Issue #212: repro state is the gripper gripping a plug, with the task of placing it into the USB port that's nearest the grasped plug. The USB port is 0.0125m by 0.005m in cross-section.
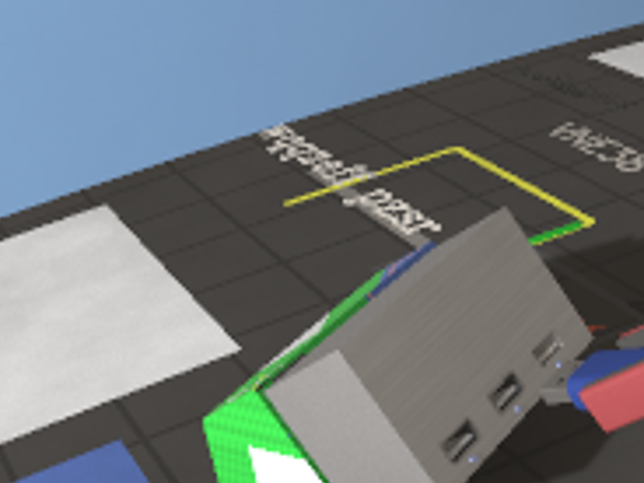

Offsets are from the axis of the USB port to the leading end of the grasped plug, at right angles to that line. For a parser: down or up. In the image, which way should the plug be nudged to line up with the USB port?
up
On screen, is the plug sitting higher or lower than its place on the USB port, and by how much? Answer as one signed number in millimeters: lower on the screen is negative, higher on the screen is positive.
-3.0 mm
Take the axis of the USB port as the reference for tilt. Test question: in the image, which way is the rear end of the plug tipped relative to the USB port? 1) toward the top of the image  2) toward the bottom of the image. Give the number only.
2
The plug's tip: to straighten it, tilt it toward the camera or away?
Toward, by 12°.
